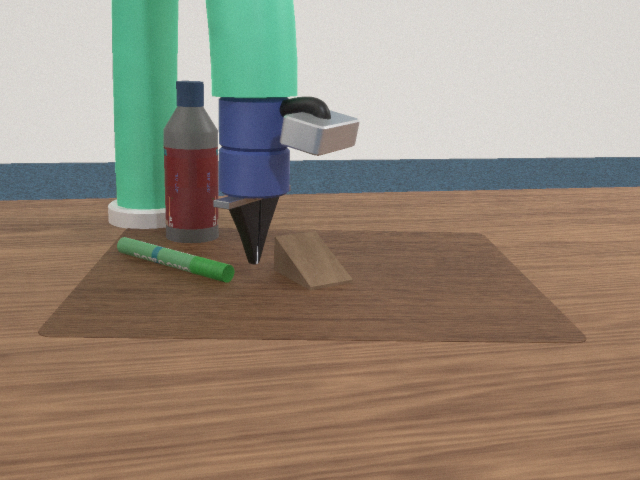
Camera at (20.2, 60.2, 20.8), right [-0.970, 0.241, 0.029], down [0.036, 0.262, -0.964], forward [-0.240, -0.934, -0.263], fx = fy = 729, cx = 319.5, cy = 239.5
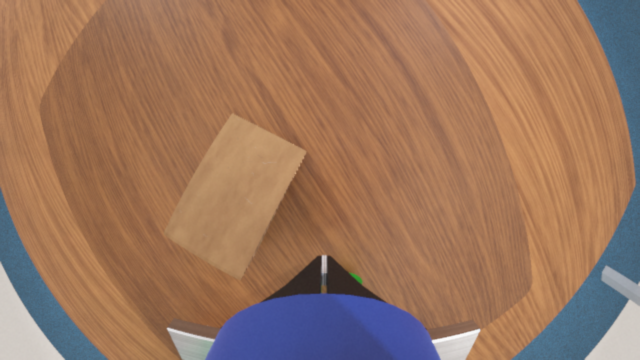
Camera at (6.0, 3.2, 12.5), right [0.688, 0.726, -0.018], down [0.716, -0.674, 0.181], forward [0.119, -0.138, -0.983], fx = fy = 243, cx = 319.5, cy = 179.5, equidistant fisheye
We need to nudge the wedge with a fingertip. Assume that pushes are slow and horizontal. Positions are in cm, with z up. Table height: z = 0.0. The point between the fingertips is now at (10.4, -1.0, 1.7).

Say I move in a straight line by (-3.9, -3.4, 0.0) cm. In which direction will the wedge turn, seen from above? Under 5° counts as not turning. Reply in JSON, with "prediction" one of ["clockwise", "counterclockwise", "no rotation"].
{"prediction": "clockwise"}
